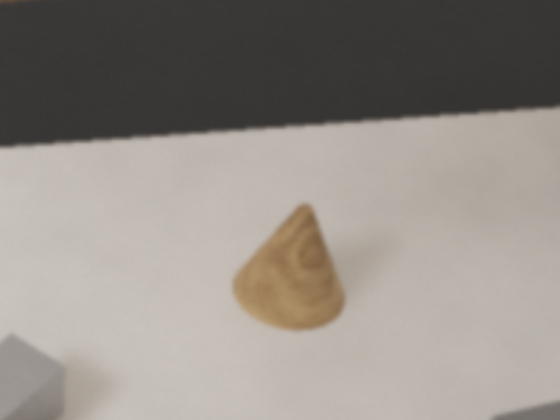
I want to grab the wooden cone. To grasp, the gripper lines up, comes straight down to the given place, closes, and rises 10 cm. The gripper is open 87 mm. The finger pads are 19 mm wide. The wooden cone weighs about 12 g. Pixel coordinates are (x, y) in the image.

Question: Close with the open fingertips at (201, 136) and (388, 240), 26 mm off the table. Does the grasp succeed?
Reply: No
